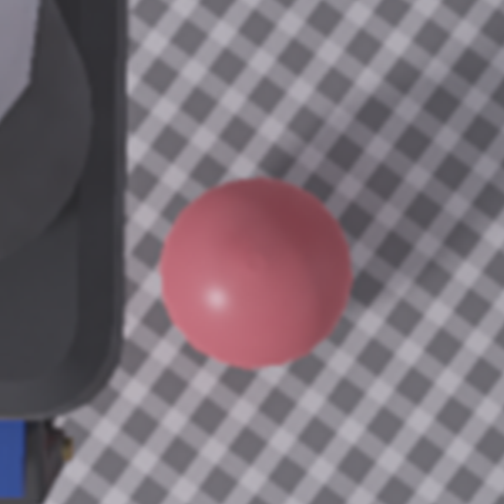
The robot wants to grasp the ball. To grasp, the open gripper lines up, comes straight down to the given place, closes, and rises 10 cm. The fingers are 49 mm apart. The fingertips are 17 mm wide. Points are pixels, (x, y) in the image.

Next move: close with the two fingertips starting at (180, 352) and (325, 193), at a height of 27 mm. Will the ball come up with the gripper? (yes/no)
yes
